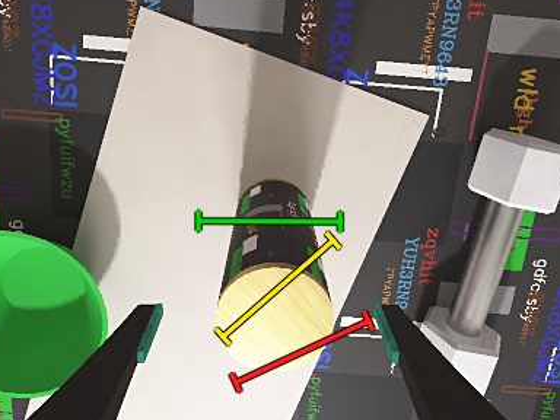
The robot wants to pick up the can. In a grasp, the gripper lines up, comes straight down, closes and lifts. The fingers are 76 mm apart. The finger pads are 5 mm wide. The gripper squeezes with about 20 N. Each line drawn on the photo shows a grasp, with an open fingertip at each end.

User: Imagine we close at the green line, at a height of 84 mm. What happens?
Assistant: A finger catches its edge, and pushes it aside.
